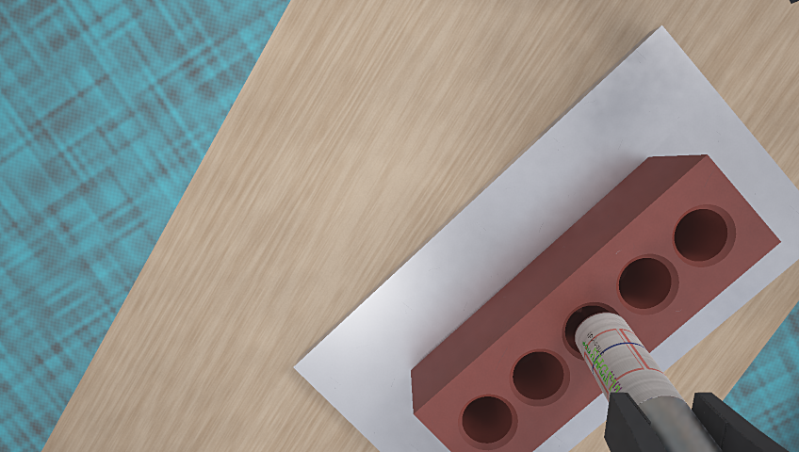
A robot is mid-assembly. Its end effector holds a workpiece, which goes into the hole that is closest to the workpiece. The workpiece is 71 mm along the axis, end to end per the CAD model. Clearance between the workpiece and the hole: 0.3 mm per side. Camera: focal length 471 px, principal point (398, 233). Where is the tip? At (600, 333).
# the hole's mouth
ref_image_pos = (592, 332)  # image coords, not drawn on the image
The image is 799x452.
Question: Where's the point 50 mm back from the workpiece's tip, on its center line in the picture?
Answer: (666, 435)
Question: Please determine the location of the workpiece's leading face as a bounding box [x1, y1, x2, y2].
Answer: [574, 311, 626, 353]
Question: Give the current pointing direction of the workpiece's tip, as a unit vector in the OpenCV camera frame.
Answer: [-0.02, -0.44, 0.90]
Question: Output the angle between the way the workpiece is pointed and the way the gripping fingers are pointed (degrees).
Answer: 10.5°
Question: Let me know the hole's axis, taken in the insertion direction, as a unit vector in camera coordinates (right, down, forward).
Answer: [0.00, -0.14, 0.99]
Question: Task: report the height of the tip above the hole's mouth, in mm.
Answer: 5.1 mm
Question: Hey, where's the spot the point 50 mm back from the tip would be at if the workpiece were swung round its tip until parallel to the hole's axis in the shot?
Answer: (671, 391)
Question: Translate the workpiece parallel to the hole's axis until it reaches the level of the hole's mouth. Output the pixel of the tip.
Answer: (595, 328)
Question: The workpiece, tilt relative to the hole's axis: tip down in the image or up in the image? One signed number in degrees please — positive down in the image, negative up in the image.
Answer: -17.9
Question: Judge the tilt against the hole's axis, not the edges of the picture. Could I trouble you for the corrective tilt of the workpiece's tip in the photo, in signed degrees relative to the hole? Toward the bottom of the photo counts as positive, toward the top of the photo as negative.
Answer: +17.9°
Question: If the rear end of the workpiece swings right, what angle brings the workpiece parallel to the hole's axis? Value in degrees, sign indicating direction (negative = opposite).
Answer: -1.2
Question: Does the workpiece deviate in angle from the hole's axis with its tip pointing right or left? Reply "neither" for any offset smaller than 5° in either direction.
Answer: neither
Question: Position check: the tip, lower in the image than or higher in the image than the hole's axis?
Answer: higher
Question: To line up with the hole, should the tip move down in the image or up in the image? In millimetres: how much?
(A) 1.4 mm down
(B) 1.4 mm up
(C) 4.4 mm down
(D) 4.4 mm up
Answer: A
